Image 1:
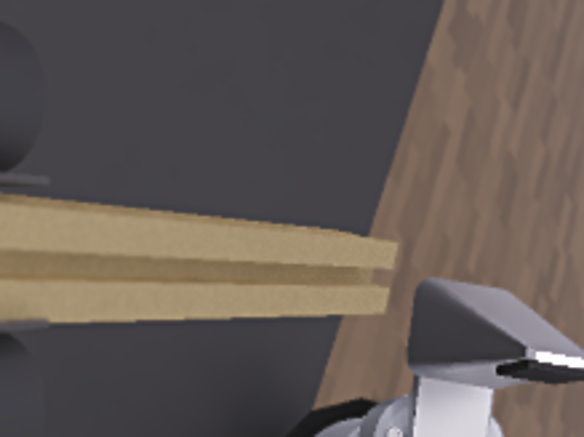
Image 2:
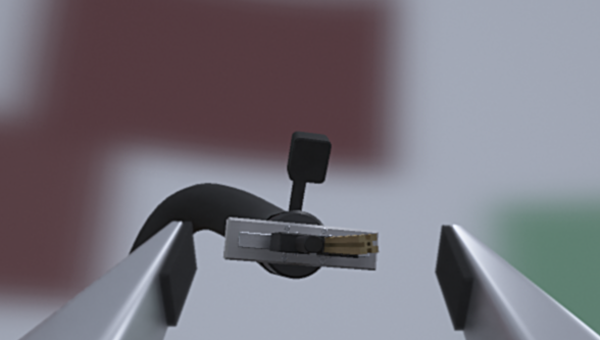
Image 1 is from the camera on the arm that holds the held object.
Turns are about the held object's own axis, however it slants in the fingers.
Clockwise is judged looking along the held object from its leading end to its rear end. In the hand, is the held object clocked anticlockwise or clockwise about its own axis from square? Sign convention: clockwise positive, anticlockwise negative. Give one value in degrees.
-11
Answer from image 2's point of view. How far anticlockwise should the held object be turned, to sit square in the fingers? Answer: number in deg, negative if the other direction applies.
-11
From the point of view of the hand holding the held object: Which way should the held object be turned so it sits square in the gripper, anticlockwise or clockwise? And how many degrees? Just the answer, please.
11° anticlockwise
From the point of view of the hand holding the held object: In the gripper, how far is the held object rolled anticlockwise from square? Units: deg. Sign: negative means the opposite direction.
-11
